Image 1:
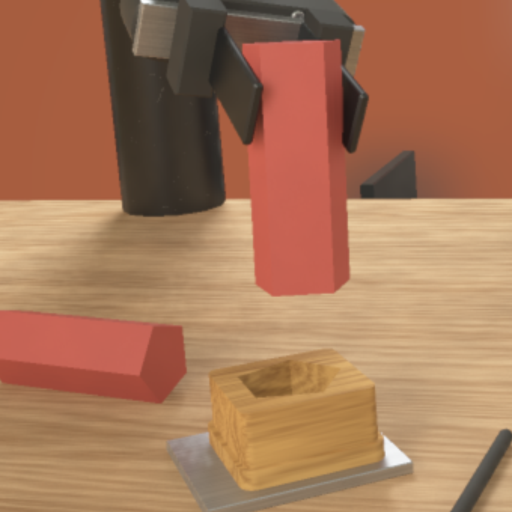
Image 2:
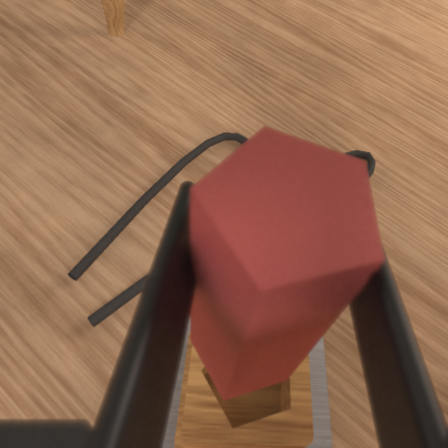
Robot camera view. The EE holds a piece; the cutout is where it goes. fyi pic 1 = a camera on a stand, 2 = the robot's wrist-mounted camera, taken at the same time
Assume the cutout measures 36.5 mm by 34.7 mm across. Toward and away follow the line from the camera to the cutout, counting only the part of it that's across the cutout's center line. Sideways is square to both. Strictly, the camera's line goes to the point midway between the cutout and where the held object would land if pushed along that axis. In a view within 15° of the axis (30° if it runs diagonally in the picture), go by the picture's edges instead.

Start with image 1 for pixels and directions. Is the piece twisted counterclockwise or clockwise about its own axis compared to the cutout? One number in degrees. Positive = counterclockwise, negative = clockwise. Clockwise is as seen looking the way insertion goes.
0

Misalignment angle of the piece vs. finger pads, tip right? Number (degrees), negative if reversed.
9

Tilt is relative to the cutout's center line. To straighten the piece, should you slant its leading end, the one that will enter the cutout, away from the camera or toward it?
away

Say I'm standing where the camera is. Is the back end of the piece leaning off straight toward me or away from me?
Away

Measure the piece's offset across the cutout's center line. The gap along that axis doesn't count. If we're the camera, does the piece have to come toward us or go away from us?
toward us

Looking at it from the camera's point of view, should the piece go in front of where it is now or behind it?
front

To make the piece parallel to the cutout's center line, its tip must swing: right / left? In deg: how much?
right, 1°

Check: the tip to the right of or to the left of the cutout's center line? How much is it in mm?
right, 7.0 mm

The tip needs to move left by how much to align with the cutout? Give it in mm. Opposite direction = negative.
7.0
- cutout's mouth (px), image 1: (289, 378)
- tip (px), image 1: (303, 285)
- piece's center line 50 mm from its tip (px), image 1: (296, 140)
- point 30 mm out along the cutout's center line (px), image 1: (283, 295)
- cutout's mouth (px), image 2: (250, 373)
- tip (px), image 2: (244, 343)
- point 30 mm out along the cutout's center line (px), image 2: (264, 348)
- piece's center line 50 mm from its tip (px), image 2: (266, 279)
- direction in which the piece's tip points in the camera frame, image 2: [-0.15, 0.63, 0.76]
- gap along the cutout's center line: 32.5 mm
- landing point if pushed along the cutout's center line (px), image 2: (232, 371)
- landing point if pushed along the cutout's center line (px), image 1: (309, 374)

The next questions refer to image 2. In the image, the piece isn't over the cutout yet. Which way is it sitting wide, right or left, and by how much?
Left, 6.7 mm

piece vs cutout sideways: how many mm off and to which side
6.7 mm, left
